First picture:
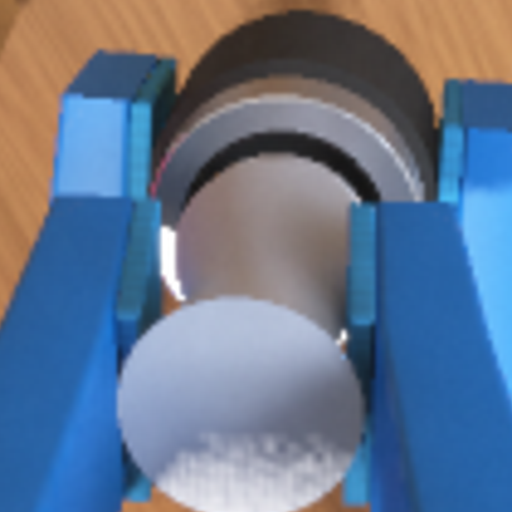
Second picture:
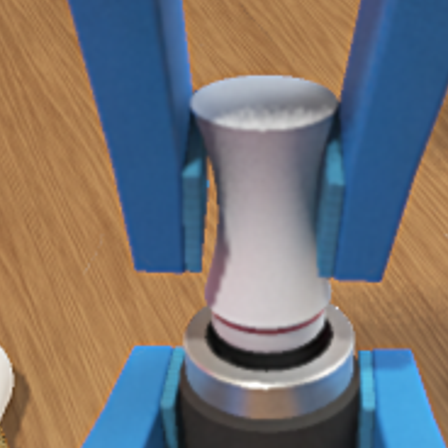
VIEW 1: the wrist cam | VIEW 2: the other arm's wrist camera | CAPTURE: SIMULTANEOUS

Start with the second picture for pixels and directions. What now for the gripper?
It's lined up and straight, so slide it straight in.

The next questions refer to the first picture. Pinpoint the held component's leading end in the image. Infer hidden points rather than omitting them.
(281, 237)

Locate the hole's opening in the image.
(284, 229)

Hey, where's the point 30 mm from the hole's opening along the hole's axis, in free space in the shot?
(256, 348)

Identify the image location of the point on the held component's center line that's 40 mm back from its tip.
(240, 410)

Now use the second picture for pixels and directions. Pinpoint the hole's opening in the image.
(269, 332)

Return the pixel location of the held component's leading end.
(268, 320)

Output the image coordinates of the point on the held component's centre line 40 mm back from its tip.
(264, 102)

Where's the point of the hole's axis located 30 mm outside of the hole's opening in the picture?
(266, 179)

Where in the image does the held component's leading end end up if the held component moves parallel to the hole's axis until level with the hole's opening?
(268, 332)

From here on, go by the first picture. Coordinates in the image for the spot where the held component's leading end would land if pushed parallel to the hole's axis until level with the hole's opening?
(283, 228)
